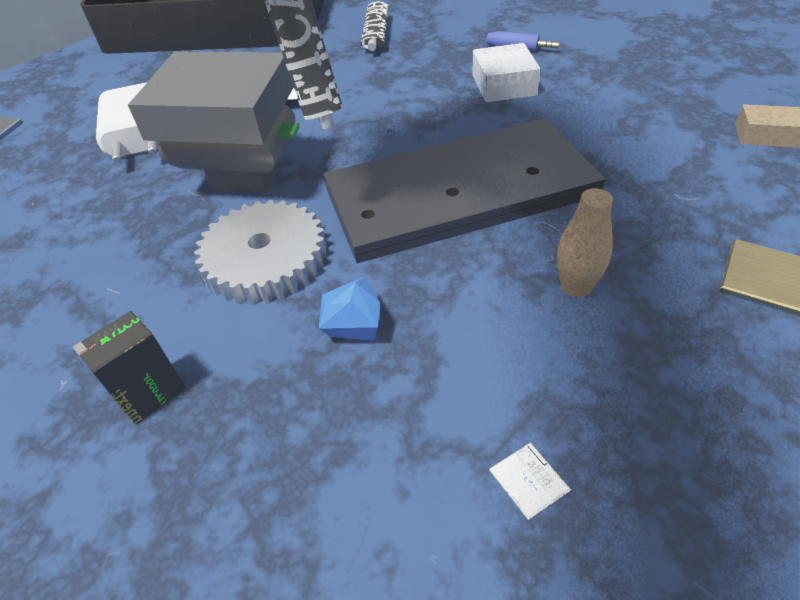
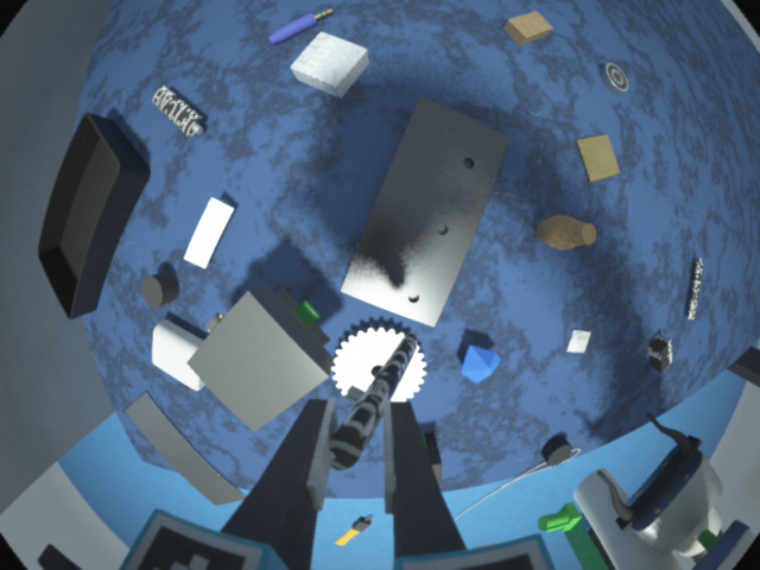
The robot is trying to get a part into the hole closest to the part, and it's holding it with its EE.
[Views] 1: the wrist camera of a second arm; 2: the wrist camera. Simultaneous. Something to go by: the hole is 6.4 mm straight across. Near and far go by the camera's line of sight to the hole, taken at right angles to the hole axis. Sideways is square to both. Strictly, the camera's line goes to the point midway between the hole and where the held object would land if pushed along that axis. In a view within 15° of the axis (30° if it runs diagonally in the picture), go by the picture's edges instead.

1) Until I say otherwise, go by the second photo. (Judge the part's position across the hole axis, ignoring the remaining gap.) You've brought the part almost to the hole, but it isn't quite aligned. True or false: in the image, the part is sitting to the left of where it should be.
True
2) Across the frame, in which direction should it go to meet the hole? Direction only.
right
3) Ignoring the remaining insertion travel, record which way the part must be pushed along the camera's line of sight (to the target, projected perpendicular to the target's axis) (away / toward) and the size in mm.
Toward, 5.7 mm
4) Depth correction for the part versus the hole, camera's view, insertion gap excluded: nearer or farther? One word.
nearer
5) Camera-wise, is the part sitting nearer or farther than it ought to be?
farther
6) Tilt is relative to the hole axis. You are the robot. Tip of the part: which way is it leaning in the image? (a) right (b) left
a
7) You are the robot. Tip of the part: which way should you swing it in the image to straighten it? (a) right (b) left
b
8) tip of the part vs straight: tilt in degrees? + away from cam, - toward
+7°
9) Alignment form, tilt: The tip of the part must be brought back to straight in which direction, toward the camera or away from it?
The tip must be brought back 7° toward the camera.
